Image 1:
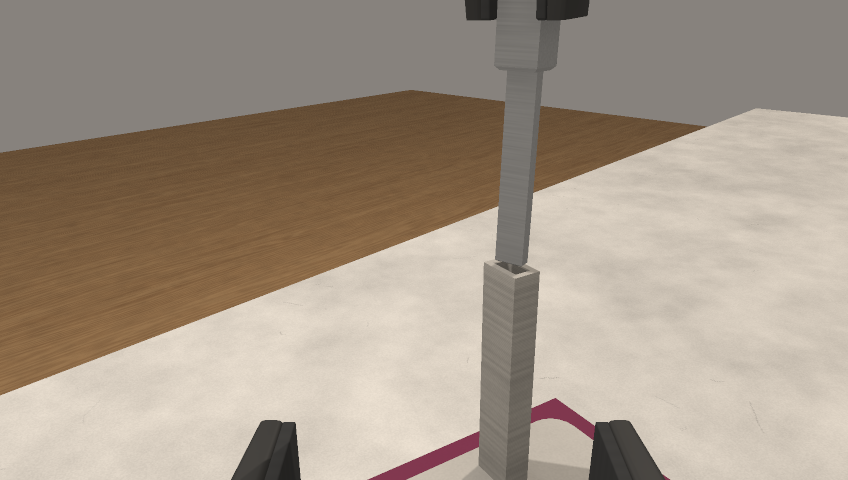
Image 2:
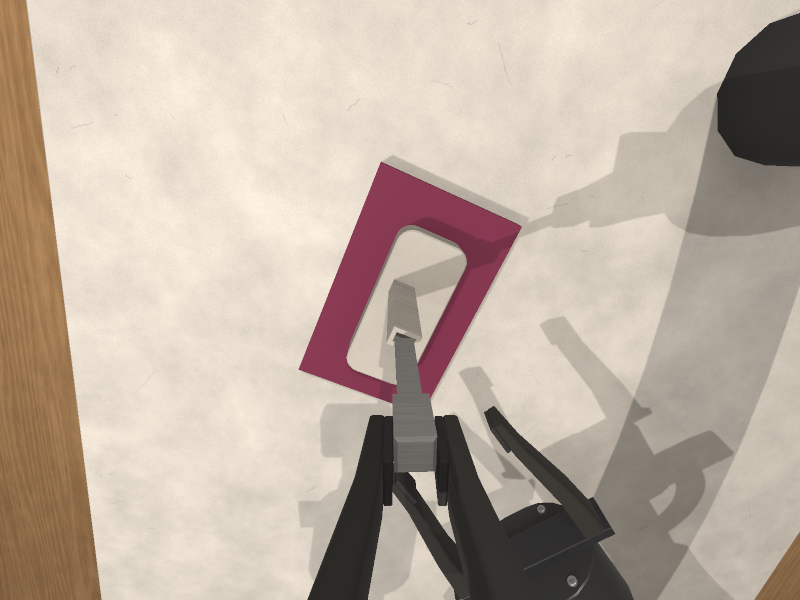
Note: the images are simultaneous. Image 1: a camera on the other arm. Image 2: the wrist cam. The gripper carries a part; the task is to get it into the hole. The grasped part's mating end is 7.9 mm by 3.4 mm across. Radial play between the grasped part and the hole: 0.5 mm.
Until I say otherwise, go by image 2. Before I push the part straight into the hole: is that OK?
No. Turn the part 24° clockwise, as seen from its rear end. Then guide it straight in.
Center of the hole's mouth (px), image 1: (511, 266)
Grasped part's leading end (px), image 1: (511, 261)
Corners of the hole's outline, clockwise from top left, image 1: (494, 262), (507, 259), (528, 270), (515, 274)
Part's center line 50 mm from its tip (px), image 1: (525, 68)
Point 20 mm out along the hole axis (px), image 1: (514, 194)
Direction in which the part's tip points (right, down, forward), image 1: [-0.02, 0.94, 0.35]
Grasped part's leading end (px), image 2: (403, 341)
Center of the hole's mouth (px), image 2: (404, 340)
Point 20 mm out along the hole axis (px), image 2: (405, 363)
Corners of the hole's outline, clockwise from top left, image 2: (396, 332), (415, 339), (411, 348), (392, 340)
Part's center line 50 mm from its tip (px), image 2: (410, 408)
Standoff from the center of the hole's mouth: 1.3 mm
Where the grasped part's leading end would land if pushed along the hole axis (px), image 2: (403, 340)
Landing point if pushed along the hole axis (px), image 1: (510, 266)
